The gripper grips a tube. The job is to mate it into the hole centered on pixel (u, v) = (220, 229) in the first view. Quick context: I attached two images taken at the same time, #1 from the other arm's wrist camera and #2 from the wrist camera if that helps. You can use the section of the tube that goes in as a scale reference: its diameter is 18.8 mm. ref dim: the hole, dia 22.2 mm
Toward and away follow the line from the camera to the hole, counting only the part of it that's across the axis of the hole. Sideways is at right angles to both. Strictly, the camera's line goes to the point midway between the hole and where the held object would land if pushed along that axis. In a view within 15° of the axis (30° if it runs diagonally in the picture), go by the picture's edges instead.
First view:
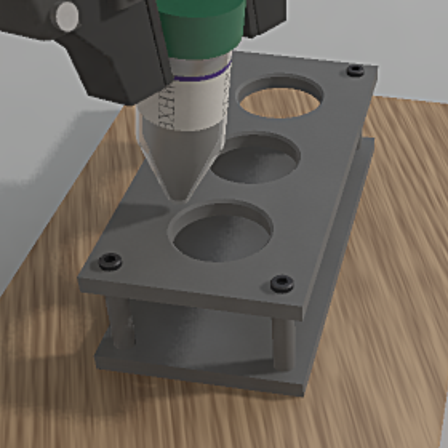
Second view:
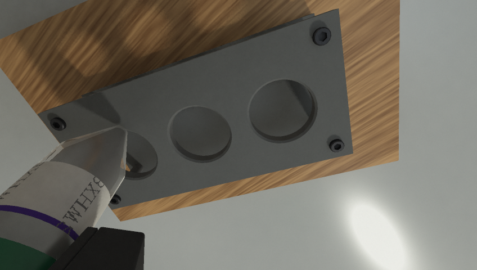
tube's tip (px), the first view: (178, 197)
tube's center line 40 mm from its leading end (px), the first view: (184, 40)
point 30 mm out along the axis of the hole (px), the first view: (210, 109)
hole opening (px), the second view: (127, 156)
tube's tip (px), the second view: (120, 131)
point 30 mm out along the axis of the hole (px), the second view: (70, 218)
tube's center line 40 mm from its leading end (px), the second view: (21, 248)
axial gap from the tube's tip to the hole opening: 3.0 mm
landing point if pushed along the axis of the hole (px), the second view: (124, 127)
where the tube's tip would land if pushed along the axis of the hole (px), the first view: (179, 208)
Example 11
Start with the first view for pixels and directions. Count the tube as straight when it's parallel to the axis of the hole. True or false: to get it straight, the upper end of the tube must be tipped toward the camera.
False
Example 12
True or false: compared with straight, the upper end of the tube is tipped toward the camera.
True
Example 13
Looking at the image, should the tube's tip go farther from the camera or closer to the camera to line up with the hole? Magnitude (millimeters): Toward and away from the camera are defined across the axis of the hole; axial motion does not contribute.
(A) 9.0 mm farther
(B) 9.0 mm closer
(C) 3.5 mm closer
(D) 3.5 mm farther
B
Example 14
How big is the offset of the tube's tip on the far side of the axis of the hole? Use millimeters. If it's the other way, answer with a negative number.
9.0
